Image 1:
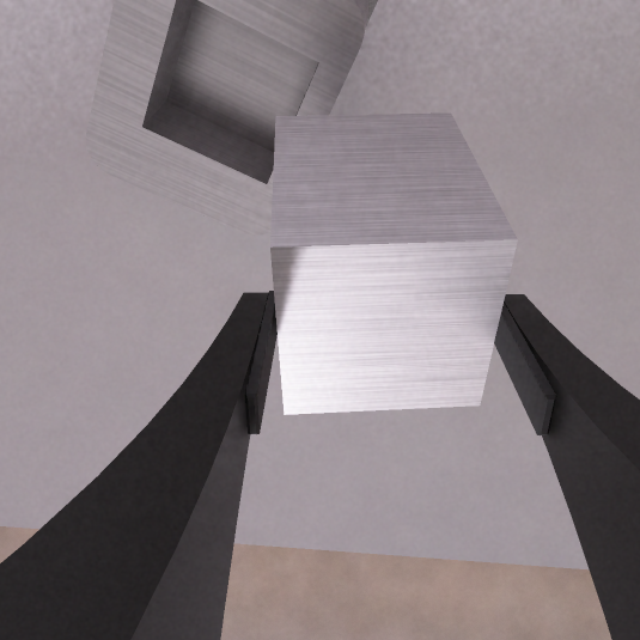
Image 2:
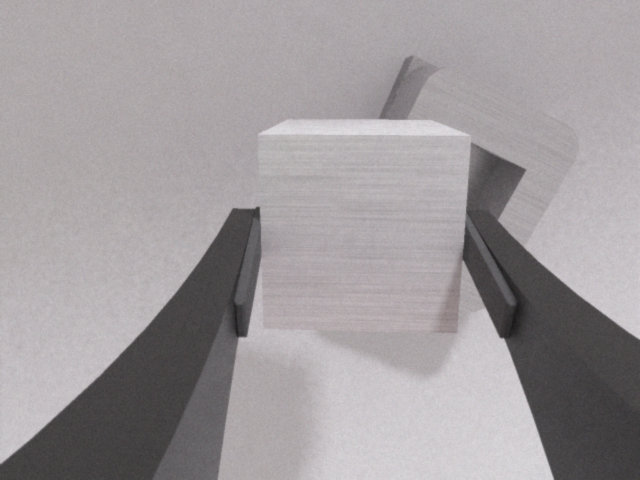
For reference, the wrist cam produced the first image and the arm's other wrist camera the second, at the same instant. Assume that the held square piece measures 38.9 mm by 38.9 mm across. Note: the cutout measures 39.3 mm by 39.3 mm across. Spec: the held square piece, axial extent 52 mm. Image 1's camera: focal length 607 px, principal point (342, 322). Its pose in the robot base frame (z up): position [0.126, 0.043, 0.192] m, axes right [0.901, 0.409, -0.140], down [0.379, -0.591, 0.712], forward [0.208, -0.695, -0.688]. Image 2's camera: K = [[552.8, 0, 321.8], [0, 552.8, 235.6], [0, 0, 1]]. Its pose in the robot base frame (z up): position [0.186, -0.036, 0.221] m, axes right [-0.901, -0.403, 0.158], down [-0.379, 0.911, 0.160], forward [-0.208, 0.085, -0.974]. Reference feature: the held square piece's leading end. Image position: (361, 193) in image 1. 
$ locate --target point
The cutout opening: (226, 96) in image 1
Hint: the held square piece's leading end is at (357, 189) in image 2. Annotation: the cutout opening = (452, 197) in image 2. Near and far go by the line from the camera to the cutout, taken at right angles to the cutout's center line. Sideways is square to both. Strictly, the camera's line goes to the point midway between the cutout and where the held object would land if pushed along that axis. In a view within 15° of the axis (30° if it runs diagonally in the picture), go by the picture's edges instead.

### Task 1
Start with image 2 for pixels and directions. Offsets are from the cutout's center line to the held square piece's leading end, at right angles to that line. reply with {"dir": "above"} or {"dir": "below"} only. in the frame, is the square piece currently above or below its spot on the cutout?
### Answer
{"dir": "above"}
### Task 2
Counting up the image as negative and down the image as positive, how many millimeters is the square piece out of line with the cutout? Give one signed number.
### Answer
-11.5 mm
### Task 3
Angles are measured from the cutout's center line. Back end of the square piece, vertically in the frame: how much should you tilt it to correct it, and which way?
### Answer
3°, down
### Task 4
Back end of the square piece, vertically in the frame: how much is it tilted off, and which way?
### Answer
3°, up
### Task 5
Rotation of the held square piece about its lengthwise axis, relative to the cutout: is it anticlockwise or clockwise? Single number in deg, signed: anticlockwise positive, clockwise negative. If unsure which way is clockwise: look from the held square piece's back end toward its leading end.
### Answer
25
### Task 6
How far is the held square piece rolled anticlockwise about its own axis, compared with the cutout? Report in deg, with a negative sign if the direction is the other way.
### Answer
25
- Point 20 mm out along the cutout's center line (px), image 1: (209, 120)
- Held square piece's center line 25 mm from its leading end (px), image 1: (372, 251)
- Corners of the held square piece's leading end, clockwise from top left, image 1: (275, 116), (450, 112), (432, 258), (285, 262)
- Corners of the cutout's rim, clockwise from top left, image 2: (431, 122), (526, 169), (472, 265), (379, 224)
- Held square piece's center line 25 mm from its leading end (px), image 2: (359, 208)
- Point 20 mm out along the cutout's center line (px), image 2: (472, 211)
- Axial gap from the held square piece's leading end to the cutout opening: 34.7 mm
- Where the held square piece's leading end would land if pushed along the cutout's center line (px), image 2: (342, 166)
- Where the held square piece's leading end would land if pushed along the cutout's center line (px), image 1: (367, 140)
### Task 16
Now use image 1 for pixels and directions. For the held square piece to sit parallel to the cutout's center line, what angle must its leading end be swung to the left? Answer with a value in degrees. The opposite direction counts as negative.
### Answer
-8
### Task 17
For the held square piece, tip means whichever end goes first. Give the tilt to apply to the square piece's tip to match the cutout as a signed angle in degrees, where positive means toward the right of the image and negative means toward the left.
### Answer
+8°
